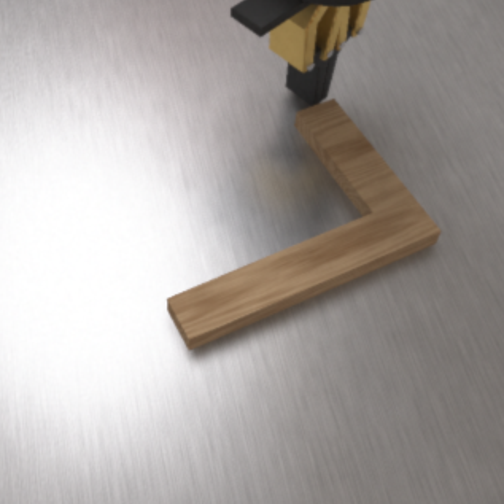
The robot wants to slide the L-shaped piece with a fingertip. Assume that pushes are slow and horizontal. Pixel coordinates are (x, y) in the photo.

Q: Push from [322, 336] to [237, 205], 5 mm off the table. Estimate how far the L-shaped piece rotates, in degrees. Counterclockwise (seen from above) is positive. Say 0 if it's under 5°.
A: -46
